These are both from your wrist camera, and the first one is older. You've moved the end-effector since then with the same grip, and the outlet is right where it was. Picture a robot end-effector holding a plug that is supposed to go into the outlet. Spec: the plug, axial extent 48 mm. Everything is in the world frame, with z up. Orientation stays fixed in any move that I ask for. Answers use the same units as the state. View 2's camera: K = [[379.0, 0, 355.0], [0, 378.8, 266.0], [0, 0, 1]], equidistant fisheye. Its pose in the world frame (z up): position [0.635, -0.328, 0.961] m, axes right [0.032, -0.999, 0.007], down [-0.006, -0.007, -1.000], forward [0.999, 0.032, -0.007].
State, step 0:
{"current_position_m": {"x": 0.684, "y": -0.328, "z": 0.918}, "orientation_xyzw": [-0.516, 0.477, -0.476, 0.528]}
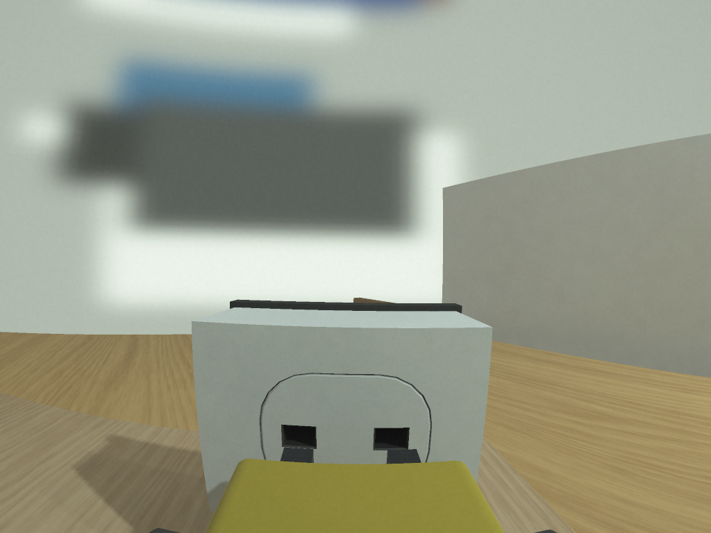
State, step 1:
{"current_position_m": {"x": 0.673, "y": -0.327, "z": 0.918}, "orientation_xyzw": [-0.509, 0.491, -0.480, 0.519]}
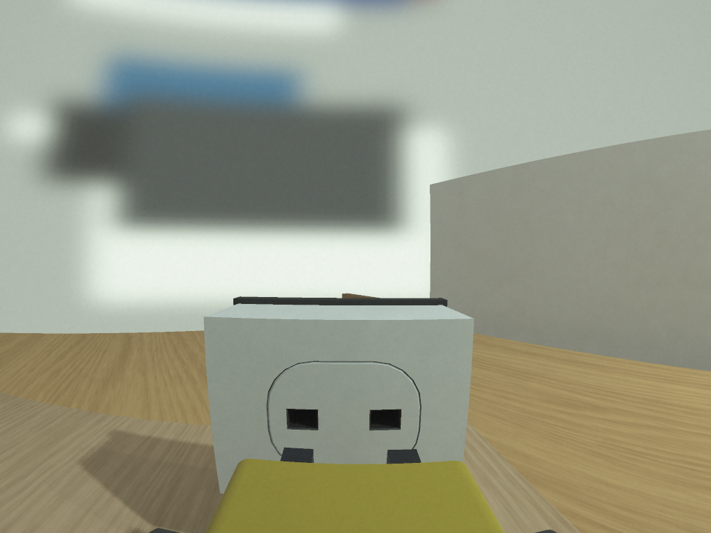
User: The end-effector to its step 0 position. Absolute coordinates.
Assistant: {"x": 0.684, "y": -0.328, "z": 0.918}
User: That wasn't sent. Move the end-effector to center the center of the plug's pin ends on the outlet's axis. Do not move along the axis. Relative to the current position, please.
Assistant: {"x": 0.000, "y": 0.001, "z": 0.000}
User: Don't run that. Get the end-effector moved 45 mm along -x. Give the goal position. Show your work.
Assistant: Now at {"x": 0.673, "y": -0.327, "z": 0.918}
Move by {"x": -0.045, "y": 0.000, "z": 0.000}
x: 0.673 - 0.045 = 0.628
y: -0.327 + 0.000 = -0.327
z: 0.918 + 0.000 = 0.918
Answer: {"x": 0.628, "y": -0.327, "z": 0.918}
